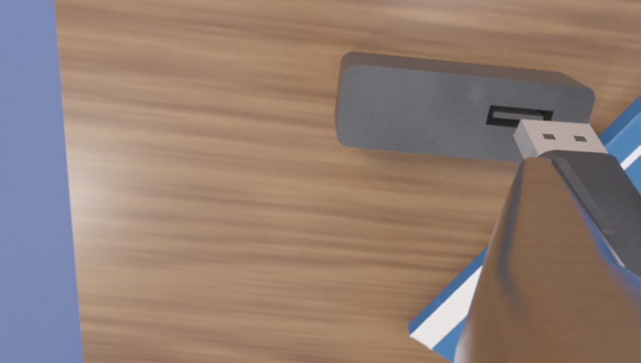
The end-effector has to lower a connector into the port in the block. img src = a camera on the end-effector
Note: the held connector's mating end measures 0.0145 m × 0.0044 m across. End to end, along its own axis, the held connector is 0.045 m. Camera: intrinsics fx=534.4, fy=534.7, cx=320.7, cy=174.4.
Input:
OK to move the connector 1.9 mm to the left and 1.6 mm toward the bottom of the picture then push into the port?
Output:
Not yet. Swing the connector's tail end 19 degrees toward the top of the picture, pivoting on its tip. Then make that move, and guide it straight in.
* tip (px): (550, 129)
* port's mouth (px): (519, 117)
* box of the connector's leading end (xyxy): [513, 118, 588, 140]
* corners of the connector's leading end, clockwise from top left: (520, 118), (588, 123), (579, 140), (513, 135)
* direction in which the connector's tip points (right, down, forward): [-0.03, -0.68, 0.73]
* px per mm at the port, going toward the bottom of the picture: 4.3
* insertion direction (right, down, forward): [-0.01, -0.41, 0.91]
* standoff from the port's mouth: 12.3 mm
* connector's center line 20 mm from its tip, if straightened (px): (597, 168)
